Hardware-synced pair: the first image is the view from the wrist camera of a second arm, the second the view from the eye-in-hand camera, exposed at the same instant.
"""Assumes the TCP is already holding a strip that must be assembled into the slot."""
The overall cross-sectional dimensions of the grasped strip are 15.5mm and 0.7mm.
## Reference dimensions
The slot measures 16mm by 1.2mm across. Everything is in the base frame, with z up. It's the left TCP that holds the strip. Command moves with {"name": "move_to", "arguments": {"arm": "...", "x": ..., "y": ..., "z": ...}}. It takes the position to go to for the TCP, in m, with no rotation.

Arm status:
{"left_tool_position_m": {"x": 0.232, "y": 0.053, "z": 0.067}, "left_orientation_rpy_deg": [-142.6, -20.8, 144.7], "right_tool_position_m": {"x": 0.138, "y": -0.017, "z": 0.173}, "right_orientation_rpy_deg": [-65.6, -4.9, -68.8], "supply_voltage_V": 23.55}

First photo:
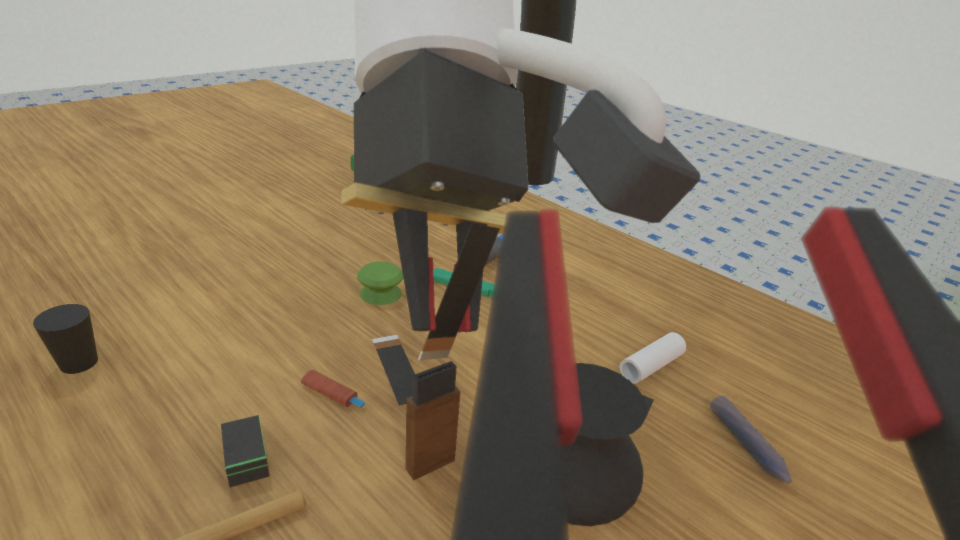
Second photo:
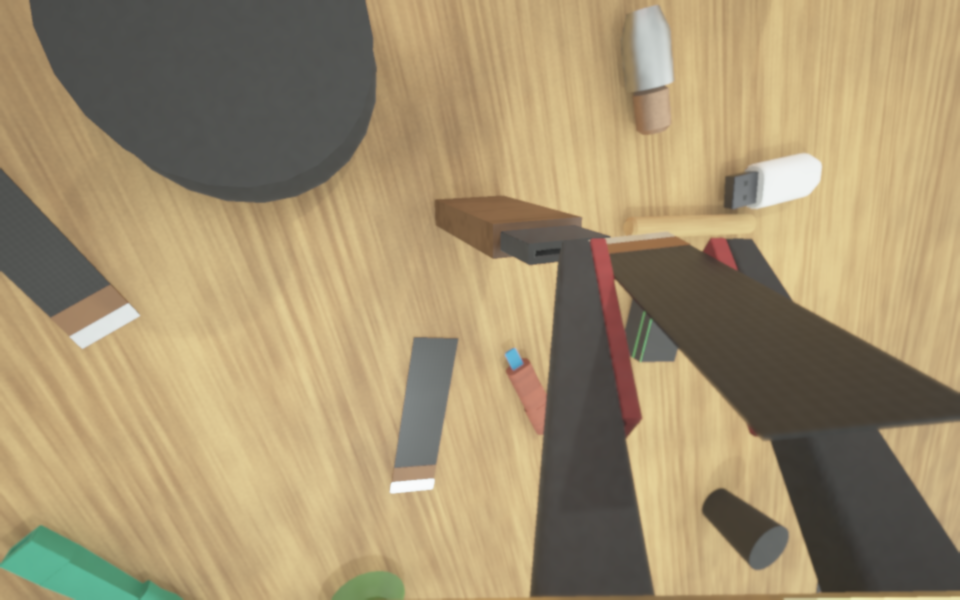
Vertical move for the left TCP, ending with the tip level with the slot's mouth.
{"name": "move_to", "arguments": {"arm": "left", "x": 0.232, "y": 0.053, "z": 0.055}}
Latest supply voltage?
23.55 V
